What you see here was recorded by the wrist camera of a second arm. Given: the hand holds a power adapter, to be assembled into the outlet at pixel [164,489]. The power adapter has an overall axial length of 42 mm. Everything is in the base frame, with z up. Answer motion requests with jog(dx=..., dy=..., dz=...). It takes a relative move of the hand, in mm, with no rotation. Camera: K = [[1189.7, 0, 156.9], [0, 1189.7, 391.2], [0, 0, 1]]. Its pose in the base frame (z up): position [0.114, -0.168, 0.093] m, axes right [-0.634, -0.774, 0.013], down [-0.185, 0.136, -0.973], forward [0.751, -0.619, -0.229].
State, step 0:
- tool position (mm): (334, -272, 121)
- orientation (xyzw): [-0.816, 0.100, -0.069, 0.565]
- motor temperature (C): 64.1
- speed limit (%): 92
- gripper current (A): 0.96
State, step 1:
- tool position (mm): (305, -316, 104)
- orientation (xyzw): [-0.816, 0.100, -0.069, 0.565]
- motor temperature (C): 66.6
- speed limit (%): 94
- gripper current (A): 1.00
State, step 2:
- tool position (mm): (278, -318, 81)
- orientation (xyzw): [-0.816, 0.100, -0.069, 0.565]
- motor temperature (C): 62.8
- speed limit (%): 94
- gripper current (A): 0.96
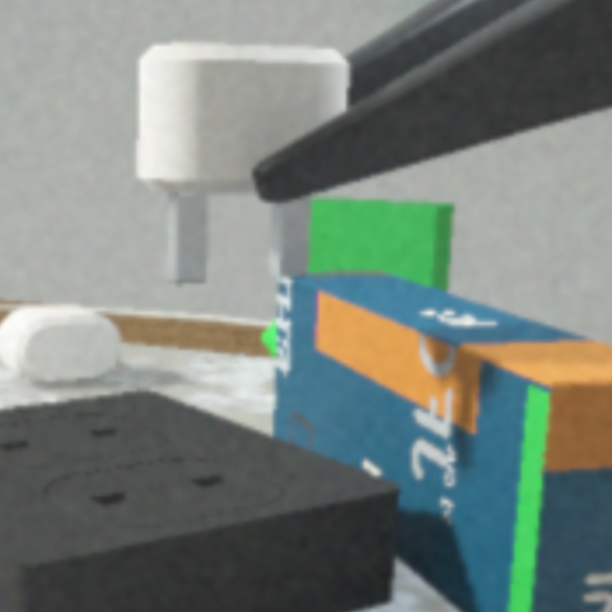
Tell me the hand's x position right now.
278
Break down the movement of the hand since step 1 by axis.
(-27, -2, -23)
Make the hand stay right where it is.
jog(dx=0, dy=0, dz=0)
